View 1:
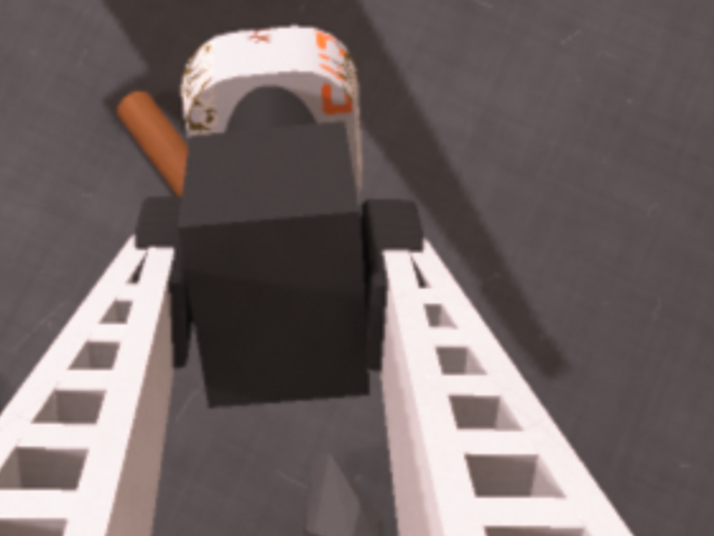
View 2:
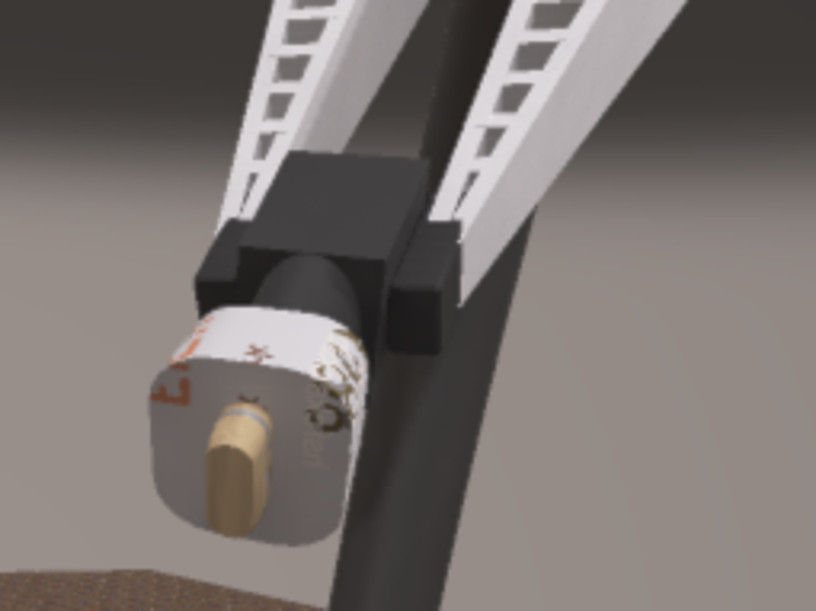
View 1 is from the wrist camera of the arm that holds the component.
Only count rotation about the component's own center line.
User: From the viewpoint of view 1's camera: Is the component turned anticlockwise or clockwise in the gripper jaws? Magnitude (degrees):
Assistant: anticlockwise, 6°

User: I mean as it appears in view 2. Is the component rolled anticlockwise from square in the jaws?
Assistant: no

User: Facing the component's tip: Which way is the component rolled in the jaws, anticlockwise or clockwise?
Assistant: clockwise

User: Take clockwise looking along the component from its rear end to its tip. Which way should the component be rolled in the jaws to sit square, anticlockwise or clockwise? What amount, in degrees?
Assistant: clockwise, 6°
